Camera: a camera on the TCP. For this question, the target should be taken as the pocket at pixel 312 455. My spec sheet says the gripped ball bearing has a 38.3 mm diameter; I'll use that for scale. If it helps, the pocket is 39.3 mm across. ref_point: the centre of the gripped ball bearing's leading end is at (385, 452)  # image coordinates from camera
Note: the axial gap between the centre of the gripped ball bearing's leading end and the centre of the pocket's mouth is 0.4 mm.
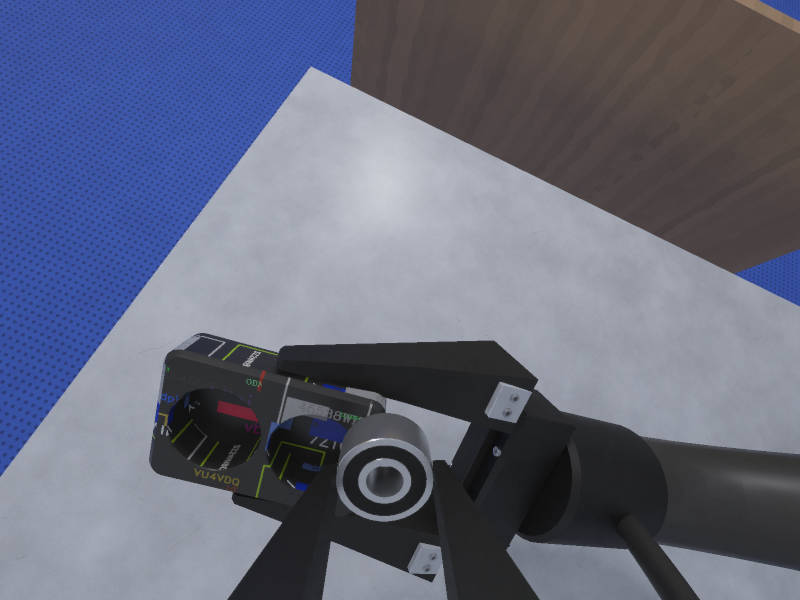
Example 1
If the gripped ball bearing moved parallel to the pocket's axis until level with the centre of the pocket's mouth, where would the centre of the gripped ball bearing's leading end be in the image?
(385, 451)

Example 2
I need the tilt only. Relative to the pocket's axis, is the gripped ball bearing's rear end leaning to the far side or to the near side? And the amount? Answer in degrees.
0°

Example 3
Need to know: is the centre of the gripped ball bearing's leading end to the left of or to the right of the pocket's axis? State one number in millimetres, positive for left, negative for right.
-30.9

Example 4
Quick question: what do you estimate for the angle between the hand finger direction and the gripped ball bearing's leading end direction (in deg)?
0°

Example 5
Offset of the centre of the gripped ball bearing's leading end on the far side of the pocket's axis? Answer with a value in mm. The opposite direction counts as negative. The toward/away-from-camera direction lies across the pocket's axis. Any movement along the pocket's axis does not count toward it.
-7.7

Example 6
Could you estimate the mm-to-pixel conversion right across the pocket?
2.3

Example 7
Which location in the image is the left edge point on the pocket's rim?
(266, 448)

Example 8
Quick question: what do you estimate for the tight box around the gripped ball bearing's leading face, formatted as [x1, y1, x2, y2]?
[341, 413, 429, 489]

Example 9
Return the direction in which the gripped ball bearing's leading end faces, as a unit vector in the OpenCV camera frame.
[-0.02, -0.26, 0.97]

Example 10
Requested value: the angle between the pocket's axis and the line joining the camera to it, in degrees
39°

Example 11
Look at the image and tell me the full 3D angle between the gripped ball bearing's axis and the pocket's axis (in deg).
1°
